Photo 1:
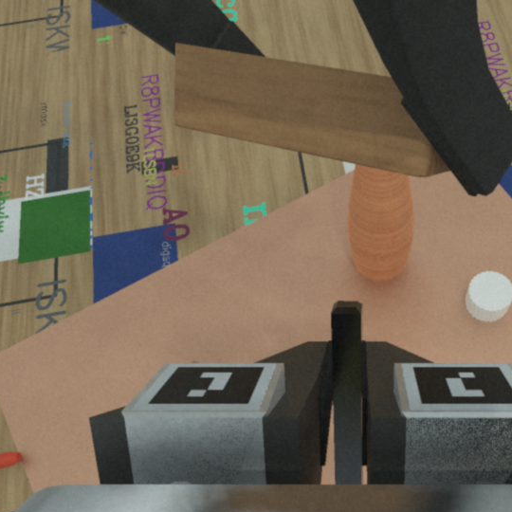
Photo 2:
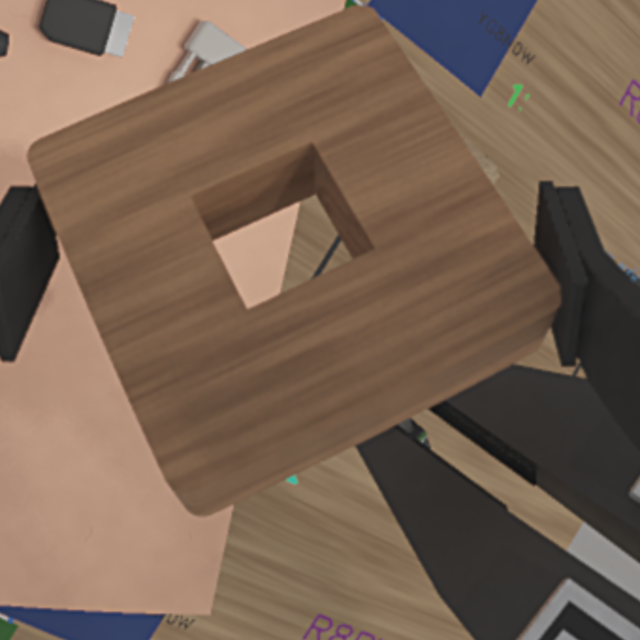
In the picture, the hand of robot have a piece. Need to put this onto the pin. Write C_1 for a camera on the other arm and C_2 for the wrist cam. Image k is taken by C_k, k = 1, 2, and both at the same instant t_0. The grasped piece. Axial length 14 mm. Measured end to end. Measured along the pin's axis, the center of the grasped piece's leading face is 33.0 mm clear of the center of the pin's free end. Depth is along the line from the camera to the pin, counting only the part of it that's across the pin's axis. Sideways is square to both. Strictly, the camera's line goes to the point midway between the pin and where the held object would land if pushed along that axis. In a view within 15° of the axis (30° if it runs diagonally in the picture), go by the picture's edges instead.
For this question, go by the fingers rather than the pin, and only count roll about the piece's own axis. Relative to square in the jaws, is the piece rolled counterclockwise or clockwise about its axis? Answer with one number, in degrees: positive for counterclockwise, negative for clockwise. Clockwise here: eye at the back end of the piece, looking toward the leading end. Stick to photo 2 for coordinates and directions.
28
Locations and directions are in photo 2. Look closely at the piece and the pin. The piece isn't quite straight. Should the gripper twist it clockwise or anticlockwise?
anticlockwise
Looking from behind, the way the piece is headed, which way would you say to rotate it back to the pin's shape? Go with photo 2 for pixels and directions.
Counterclockwise.
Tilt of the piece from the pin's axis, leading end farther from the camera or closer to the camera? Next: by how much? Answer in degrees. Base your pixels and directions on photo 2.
2 degrees closer
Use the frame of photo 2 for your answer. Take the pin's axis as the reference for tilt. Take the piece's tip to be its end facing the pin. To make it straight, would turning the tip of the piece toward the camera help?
No
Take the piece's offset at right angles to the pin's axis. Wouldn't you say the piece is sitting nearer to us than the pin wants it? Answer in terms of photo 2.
No
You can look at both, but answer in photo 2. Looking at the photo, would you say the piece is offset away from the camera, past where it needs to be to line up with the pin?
Yes
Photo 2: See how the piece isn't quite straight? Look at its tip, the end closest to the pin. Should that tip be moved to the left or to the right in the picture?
Right
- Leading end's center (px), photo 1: (345, 145)
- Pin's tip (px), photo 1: (346, 303)
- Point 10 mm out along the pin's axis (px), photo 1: (346, 260)
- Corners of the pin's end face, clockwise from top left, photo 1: (338, 300), (357, 300), (356, 307), (336, 307)
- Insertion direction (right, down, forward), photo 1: [0.00, 0.92, 0.38]
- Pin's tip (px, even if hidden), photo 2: (359, 362)
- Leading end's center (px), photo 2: (287, 270)
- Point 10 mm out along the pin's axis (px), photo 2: (351, 346)
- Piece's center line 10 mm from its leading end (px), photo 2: (282, 236)
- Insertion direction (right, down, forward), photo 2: [0.12, 0.41, 0.90]
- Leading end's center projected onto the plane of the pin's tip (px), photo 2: (323, 334)
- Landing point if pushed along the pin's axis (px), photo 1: (347, 293)
